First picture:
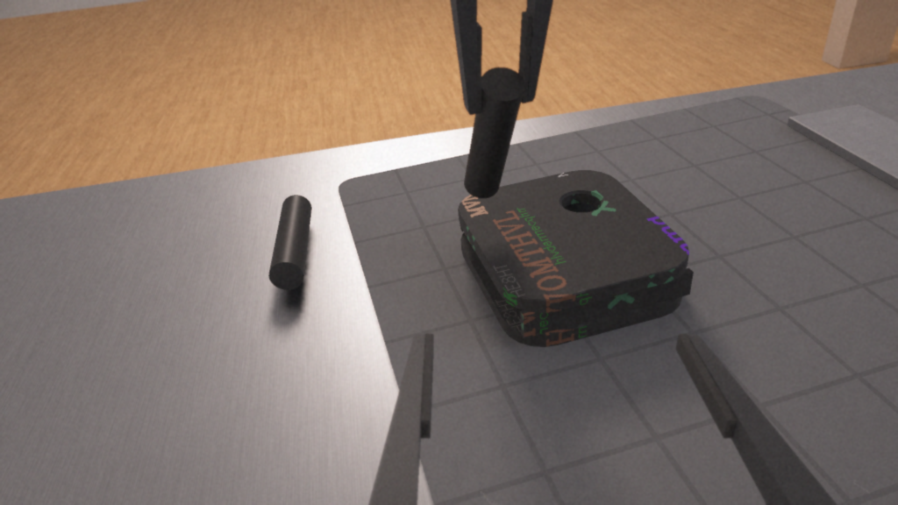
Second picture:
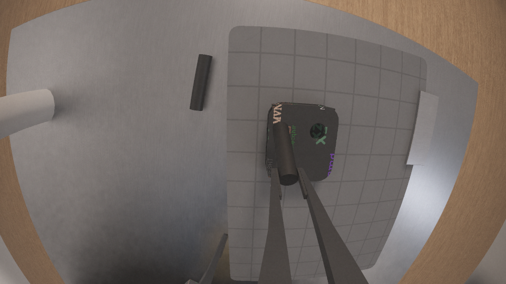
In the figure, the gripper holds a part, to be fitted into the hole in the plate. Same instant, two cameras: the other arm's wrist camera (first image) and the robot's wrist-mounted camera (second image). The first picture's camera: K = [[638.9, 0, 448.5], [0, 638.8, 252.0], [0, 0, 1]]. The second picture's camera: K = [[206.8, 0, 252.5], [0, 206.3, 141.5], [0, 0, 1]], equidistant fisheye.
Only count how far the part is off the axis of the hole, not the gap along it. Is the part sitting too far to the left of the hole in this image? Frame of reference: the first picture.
Yes
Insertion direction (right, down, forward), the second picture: [-0.01, -0.27, 0.96]
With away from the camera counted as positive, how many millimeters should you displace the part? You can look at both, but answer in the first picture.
10.6 mm
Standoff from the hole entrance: 15.9 mm
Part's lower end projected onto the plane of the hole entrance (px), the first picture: (483, 215)
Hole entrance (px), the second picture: (317, 132)
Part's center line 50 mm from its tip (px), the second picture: (286, 169)
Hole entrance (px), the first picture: (581, 201)
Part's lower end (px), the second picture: (280, 127)
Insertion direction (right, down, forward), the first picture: [0.09, 0.82, 0.57]
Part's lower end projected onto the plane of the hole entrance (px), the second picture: (278, 124)
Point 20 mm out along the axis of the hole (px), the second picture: (324, 136)
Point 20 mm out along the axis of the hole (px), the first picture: (582, 160)
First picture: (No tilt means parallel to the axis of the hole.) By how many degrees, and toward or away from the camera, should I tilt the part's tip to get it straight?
27 degrees, toward the camera.
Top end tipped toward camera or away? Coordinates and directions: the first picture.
toward
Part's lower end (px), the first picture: (481, 183)
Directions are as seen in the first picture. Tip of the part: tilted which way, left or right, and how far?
11° to the left
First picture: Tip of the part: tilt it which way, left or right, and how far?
11° to the right
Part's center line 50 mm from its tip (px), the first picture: (498, 103)
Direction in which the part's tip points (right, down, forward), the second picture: [-0.01, -0.70, 0.72]
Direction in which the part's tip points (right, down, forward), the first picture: [-0.07, 0.47, 0.88]
